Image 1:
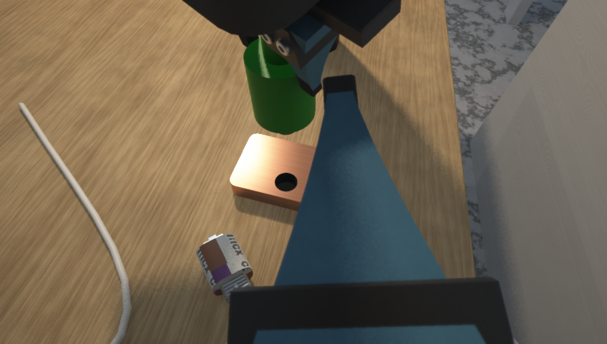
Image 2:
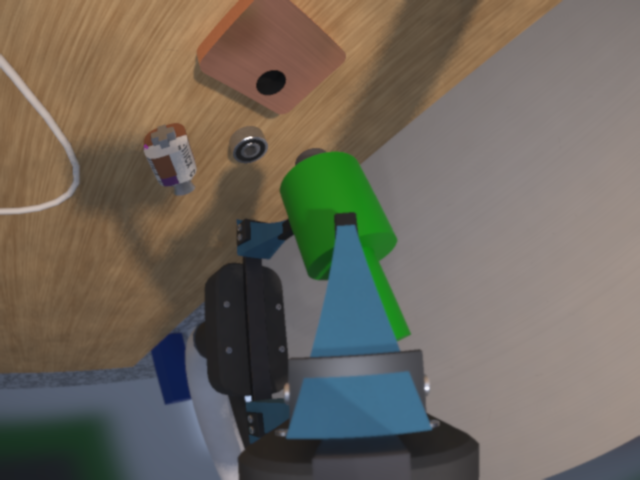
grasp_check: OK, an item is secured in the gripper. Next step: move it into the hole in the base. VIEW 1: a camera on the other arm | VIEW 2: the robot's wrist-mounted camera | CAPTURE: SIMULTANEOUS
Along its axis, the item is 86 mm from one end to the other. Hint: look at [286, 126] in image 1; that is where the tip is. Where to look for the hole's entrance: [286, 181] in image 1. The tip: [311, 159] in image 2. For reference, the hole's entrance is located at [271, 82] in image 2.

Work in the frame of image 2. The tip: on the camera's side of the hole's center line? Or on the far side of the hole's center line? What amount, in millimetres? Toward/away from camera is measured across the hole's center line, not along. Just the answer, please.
0 mm

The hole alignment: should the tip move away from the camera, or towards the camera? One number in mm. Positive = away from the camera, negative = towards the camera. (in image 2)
0

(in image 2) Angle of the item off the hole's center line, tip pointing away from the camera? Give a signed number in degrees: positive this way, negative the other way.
2

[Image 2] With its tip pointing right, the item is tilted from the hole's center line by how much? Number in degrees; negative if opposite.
3

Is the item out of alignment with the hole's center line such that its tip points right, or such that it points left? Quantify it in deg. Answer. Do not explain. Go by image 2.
right, 3 degrees
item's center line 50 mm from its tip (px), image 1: [280, 56]
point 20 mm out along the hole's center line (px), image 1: [286, 166]
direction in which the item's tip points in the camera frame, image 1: [0.00, 0.56, 0.83]
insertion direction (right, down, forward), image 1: [-0.05, 0.57, 0.82]
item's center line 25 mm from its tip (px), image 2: [329, 203]
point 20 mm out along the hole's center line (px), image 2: [282, 102]
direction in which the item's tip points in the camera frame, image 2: [-0.31, -0.85, 0.43]
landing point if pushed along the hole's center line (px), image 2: [270, 83]
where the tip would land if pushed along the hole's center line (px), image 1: [286, 182]
